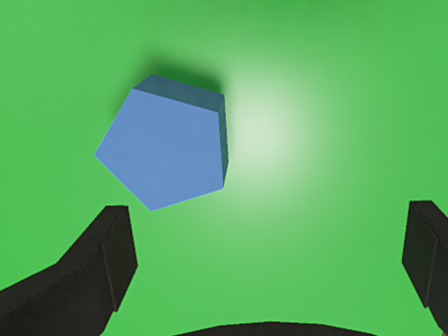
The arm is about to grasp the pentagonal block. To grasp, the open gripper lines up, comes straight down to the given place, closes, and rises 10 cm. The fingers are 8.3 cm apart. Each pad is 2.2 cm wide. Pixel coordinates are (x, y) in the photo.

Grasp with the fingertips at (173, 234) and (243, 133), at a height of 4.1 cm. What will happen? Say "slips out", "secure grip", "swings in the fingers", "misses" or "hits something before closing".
misses
